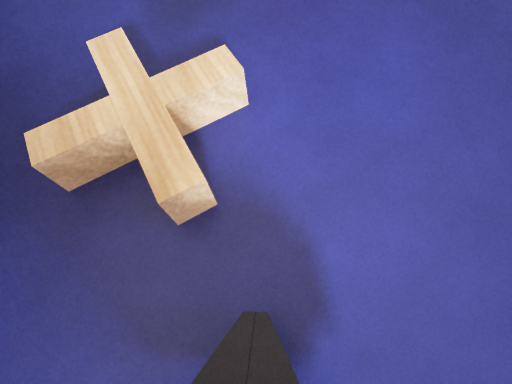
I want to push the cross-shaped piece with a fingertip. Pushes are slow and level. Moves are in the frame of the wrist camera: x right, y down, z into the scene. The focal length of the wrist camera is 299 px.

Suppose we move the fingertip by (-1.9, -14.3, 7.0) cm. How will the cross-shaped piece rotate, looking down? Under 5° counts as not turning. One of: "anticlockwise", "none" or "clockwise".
anticlockwise
